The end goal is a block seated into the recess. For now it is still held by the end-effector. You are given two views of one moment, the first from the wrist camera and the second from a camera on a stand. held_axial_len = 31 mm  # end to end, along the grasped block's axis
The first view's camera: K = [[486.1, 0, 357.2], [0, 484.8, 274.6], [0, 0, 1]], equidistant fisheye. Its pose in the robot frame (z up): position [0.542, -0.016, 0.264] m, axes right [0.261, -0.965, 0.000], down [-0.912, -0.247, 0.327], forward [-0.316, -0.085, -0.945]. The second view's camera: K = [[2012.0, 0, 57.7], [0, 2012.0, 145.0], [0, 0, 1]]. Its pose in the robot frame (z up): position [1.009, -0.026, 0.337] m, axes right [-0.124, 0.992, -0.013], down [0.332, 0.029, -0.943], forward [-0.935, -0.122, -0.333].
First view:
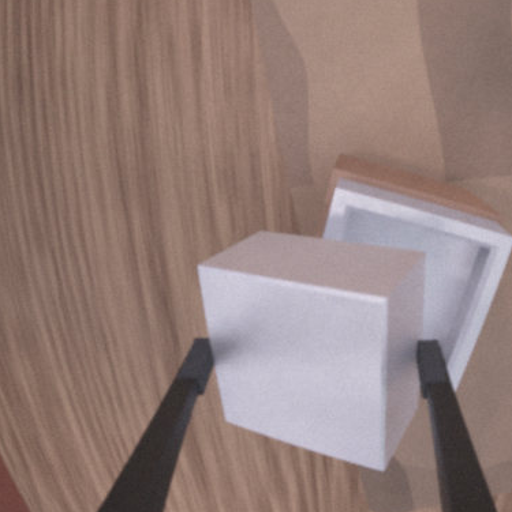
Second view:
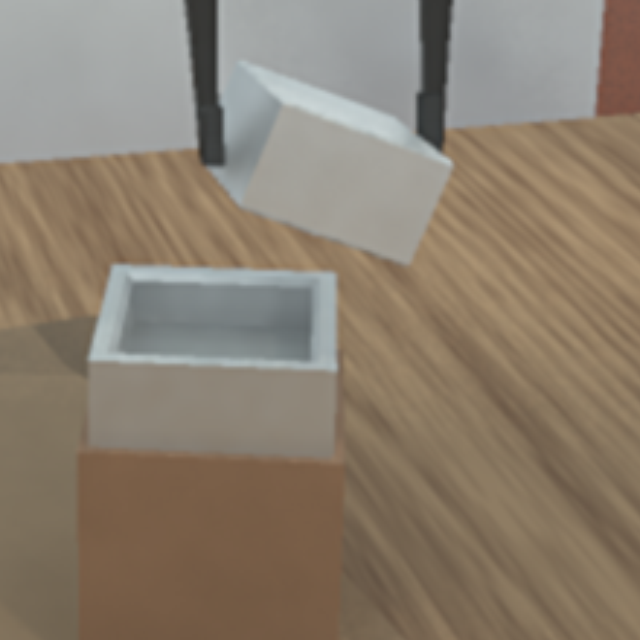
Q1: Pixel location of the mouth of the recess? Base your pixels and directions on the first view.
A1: [401, 299]
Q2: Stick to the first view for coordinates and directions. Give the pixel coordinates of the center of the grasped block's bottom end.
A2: [341, 319]
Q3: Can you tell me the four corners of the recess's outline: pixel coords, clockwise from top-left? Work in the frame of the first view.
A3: [349, 211], [492, 250], [445, 374], [314, 344]
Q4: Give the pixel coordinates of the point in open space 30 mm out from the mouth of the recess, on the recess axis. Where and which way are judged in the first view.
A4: [409, 334]
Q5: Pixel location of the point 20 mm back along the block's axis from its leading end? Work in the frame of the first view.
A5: [309, 352]
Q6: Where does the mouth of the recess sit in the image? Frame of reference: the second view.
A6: [217, 314]
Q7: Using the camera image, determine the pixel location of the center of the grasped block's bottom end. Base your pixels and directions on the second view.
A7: [298, 211]
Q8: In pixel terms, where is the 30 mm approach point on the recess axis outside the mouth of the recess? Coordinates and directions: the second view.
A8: [219, 216]
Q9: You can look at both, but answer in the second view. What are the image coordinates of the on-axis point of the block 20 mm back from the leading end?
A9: [326, 145]
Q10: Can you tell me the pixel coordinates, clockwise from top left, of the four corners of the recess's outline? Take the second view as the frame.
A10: [132, 274], [312, 280], [311, 358], [115, 350]
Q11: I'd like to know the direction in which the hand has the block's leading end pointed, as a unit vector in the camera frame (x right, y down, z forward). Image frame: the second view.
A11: [-0.37, 0.91, 0.19]
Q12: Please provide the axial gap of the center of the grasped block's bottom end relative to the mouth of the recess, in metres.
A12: 0.0328
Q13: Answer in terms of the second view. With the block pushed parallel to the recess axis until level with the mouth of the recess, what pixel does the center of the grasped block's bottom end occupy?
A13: [295, 318]
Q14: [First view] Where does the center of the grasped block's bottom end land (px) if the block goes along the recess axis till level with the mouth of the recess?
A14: [343, 282]
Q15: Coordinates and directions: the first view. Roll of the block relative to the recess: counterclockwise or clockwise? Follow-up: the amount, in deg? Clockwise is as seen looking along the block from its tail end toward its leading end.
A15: 15° counterclockwise
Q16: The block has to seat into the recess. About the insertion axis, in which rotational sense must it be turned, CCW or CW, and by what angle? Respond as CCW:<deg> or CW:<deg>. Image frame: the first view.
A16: CW:15
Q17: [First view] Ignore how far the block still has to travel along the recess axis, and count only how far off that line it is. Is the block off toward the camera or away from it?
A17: toward
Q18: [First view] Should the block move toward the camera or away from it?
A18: away
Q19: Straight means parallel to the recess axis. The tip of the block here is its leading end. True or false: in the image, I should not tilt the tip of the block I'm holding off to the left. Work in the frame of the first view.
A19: False
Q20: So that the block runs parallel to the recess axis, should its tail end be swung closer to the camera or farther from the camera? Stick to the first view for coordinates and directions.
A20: closer
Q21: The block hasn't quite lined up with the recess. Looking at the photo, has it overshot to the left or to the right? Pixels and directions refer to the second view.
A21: It has overshot to the right.
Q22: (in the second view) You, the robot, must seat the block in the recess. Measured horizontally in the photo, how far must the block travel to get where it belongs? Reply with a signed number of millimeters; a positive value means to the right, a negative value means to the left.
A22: -22.1 mm
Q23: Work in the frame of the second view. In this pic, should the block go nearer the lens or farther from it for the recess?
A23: Farther
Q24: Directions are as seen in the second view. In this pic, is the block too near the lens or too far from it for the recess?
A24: Too near
